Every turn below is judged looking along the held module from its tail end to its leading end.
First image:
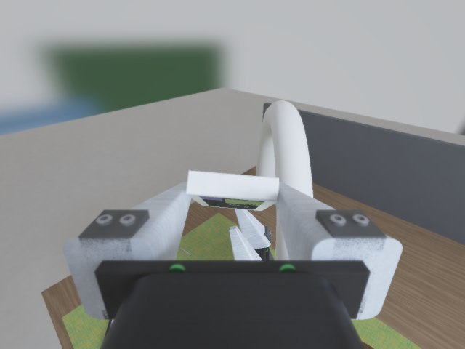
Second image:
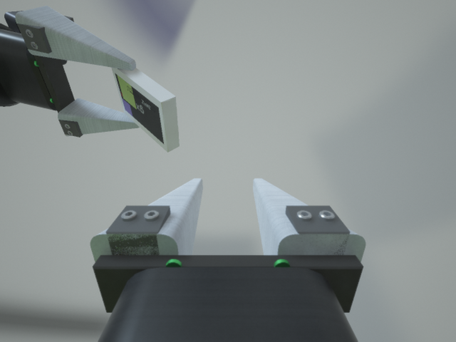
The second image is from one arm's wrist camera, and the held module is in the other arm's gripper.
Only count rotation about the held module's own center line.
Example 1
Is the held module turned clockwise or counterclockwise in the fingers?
clockwise
